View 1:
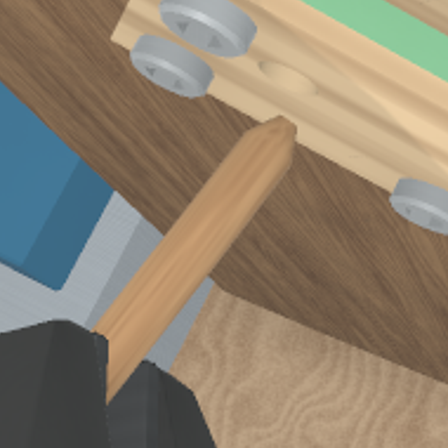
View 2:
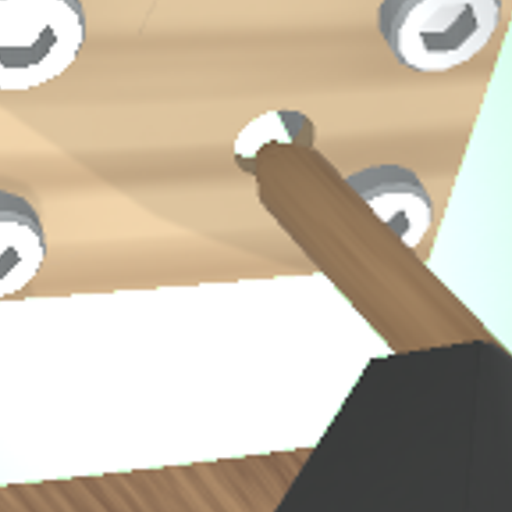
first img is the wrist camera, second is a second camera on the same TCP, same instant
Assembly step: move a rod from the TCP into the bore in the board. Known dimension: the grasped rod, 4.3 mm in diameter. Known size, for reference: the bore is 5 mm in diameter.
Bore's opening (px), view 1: (288,78)
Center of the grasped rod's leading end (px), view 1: (288,121)
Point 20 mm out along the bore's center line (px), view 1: (165,319)
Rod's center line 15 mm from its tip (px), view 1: (166,281)
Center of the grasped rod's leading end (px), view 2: (268,153)
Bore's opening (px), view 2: (274,143)
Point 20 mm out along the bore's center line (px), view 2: (409,399)
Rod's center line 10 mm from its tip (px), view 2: (363,258)
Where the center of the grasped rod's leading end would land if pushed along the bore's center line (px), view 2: (253,124)
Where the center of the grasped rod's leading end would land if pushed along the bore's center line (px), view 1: (302,93)
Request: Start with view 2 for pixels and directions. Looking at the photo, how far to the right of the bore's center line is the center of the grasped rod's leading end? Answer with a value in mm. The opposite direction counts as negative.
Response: -1
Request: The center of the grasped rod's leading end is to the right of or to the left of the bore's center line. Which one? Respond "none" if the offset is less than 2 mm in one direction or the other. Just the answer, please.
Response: none
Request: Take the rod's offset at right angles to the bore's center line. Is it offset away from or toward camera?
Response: Toward
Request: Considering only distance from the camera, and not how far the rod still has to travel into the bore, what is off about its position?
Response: It is too close to the camera
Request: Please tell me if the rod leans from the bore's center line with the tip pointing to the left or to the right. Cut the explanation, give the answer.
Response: Left
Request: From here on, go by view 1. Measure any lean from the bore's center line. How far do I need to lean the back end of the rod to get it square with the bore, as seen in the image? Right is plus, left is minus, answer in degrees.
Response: 10.3°
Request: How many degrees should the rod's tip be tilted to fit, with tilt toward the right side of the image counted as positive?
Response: -10.3°
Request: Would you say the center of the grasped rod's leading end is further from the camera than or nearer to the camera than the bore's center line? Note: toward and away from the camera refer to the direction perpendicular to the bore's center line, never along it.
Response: Further
